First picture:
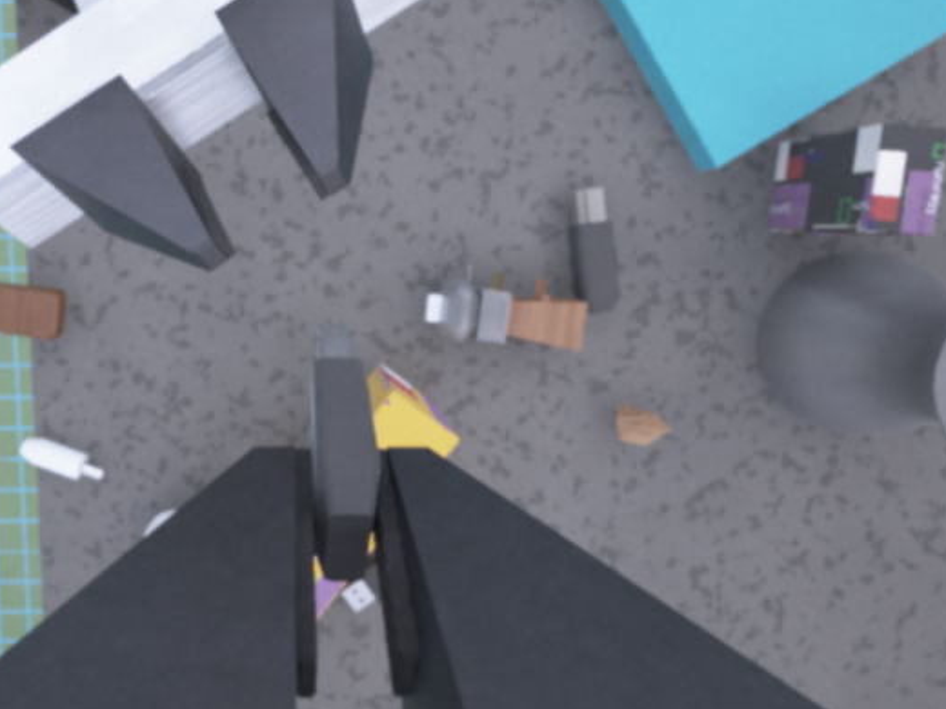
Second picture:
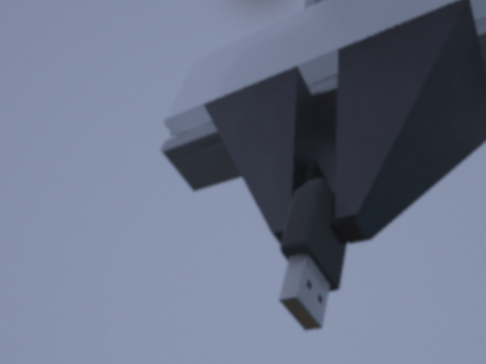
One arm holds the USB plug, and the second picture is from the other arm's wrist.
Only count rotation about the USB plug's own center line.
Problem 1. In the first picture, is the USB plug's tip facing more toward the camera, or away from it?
Away
